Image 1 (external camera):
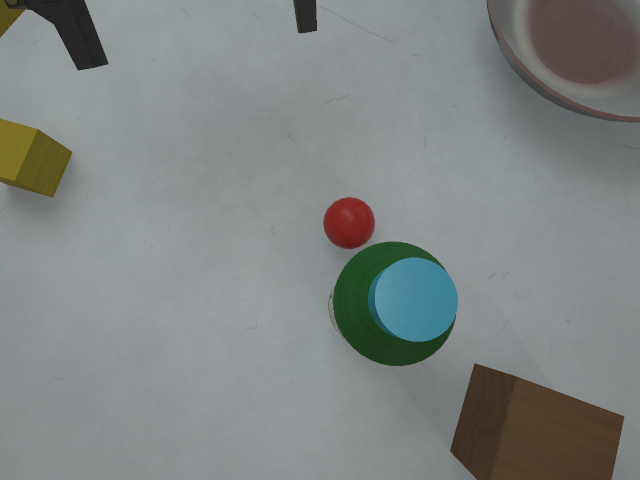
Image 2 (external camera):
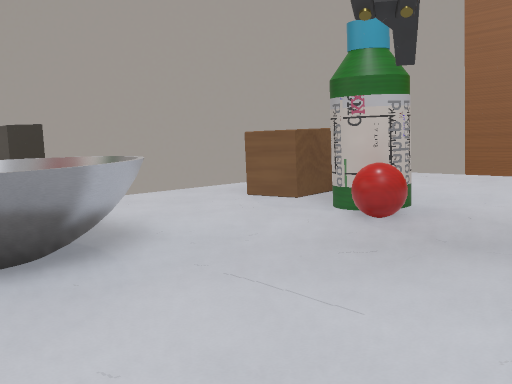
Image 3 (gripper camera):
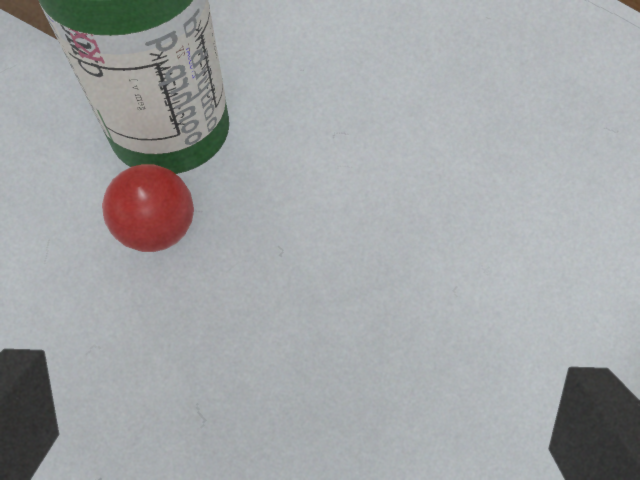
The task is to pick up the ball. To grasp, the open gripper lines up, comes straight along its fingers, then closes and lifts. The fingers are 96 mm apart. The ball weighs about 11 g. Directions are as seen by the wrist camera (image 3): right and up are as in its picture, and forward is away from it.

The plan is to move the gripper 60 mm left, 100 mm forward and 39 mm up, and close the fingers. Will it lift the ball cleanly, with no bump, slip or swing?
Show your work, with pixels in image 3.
Open fingertips: (22, 214) and (280, 223)
Their height above the table: 14 mm
Way in: clear.
The fingers overlap it by 15 mm from their tips.
Width at the pads: 31 mm
Once gripped, the pads press on it head-on.
Weight: about 11 g
Center of mass: (149, 208)
The pads can hold that.
Answer: Yes

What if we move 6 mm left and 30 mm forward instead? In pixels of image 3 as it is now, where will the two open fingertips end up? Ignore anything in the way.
(88, 359) and (479, 371)

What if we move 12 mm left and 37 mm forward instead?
(75, 353) and (447, 365)
